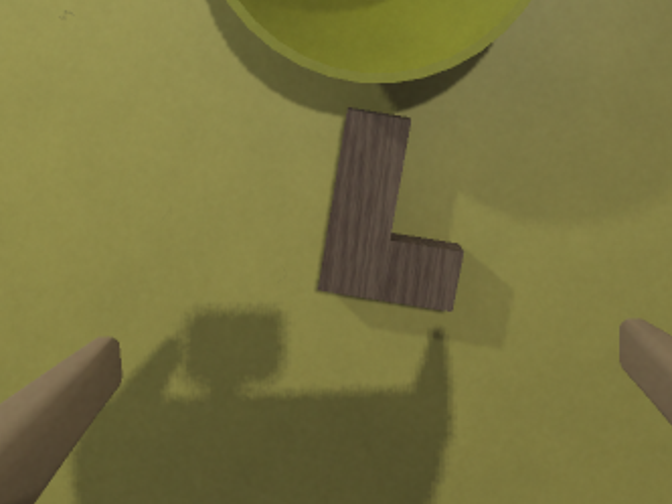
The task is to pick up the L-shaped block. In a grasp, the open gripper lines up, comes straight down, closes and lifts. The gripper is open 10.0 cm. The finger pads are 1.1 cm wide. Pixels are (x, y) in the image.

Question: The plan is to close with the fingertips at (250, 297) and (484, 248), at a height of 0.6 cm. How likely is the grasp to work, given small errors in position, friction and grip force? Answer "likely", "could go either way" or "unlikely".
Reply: could go either way
